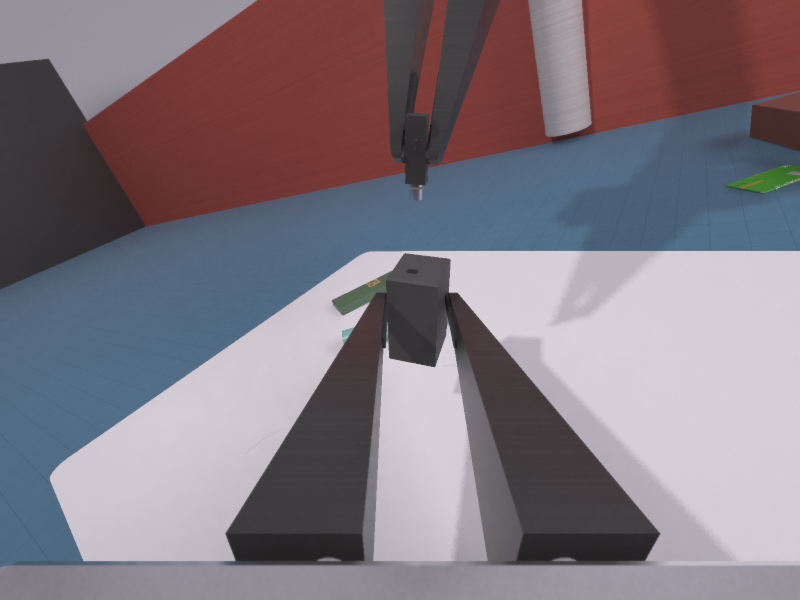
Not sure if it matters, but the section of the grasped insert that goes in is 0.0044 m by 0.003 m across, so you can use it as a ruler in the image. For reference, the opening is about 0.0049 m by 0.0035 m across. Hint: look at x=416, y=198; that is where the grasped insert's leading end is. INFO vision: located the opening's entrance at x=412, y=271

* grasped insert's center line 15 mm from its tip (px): x=416, y=157
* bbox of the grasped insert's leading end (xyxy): [410, 197, 422, 200]
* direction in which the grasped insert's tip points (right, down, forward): [0.02, 0.81, 0.59]
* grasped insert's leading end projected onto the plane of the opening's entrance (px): x=415, y=259
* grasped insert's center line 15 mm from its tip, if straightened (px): x=416, y=156
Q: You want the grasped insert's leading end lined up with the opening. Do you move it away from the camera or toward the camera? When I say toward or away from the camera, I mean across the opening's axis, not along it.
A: toward
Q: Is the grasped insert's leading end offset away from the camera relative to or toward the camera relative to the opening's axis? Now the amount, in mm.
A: 10.0 mm away
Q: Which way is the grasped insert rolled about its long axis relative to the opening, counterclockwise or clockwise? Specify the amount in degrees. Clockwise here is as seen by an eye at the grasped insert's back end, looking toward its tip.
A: Unclear from this view: probably between 2.0 deg clockwise and 37.0 deg counterclockwise. A closer look or another angle would help.
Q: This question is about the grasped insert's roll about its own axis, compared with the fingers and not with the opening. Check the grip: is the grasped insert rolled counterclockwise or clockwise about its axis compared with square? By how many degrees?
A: Hard to tell from this view: somewhere between 29.0 deg clockwise and 10.0 deg counterclockwise. I'd look again from closer, or from another side.
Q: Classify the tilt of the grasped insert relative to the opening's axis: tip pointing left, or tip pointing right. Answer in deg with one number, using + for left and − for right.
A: 0.1
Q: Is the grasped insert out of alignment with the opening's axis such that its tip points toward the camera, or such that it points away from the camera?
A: away
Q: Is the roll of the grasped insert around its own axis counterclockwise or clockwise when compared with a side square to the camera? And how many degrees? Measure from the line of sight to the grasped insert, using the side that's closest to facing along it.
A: Hard to tell from this view: somewhere between 41.0 deg clockwise and 1.0 deg clockwise. I'd look again from closer, or from another side.
